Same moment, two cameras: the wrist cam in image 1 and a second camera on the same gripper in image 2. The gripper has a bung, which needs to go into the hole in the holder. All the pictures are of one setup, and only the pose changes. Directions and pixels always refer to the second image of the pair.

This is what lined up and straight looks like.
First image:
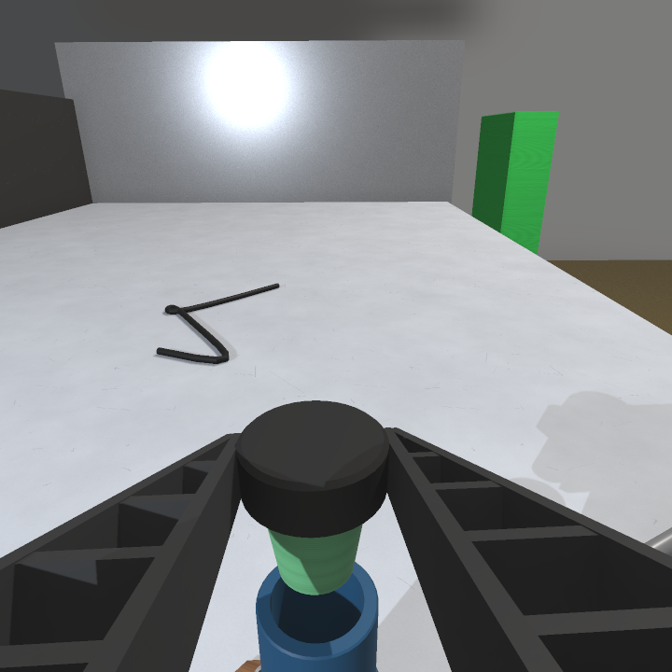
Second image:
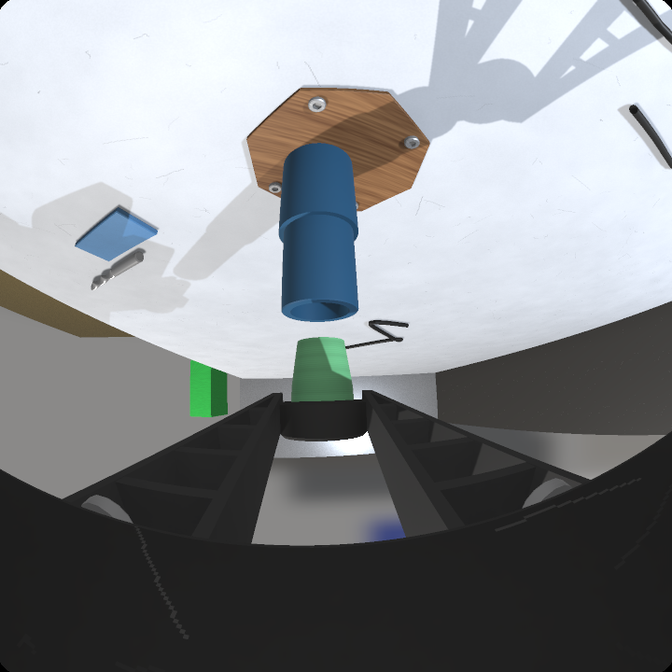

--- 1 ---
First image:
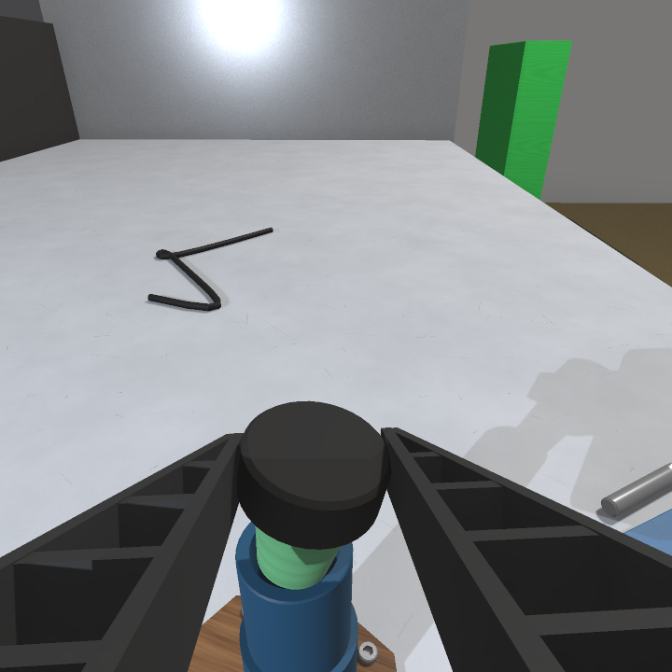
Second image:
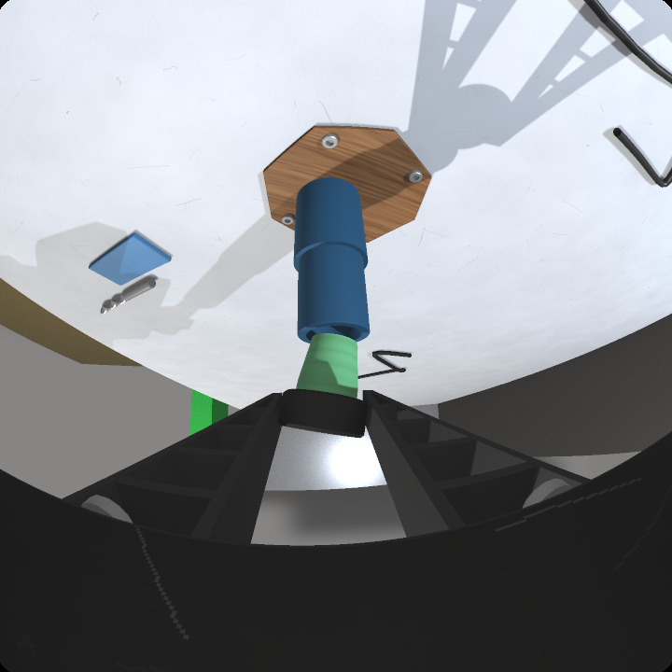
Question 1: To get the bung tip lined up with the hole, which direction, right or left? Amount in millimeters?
0.2 mm left

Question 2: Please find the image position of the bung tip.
(334, 341)

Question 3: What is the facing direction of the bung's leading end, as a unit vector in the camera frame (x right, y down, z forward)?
[0.15, -0.93, 0.34]

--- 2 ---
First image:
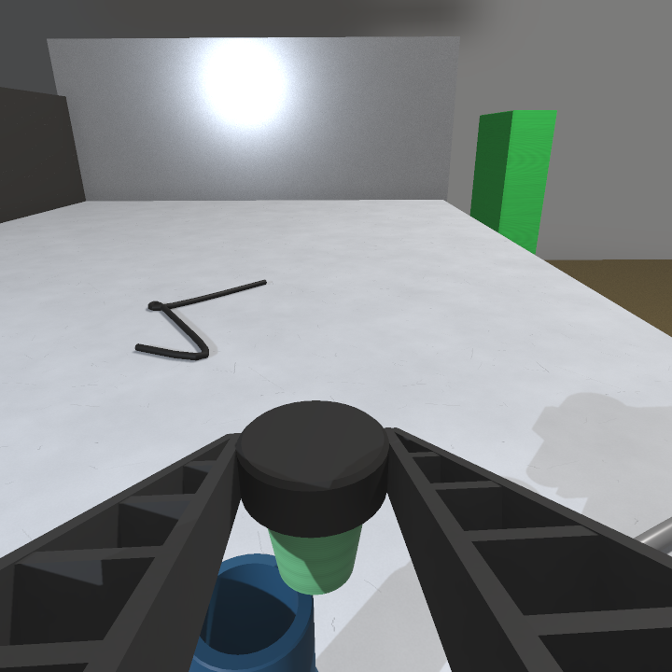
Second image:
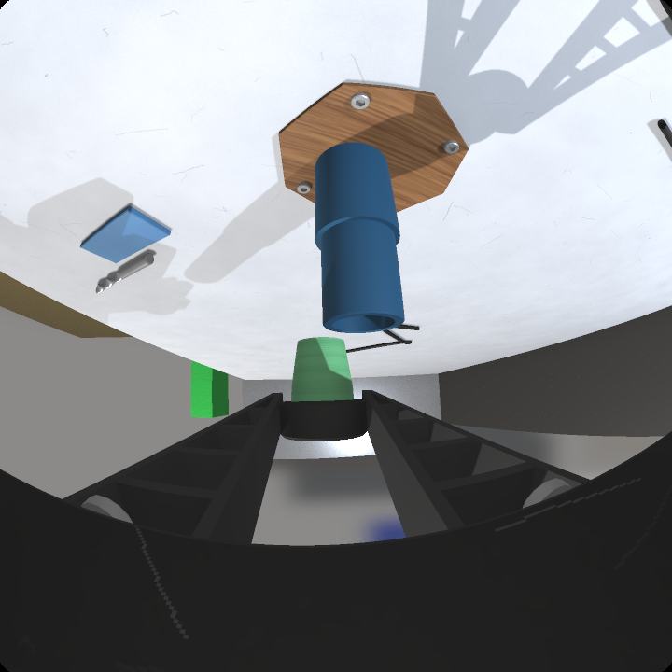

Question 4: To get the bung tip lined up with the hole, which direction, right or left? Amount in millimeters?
14.8 mm right

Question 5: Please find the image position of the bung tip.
(320, 341)

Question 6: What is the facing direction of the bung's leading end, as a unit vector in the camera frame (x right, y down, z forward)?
[-0.04, -0.98, 0.21]

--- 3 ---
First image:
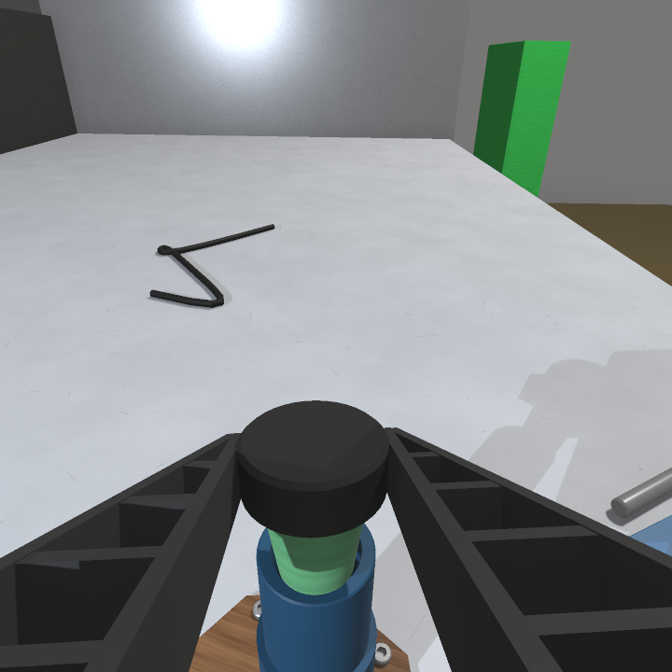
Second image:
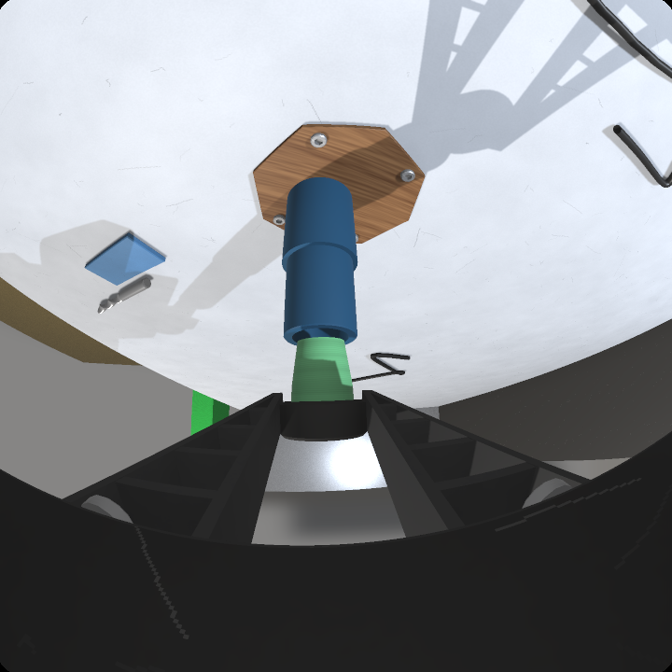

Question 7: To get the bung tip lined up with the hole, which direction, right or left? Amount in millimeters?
0.1 mm left

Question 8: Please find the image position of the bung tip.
(320, 341)

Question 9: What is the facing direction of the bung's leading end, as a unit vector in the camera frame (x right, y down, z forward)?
[-0.04, -0.98, 0.21]
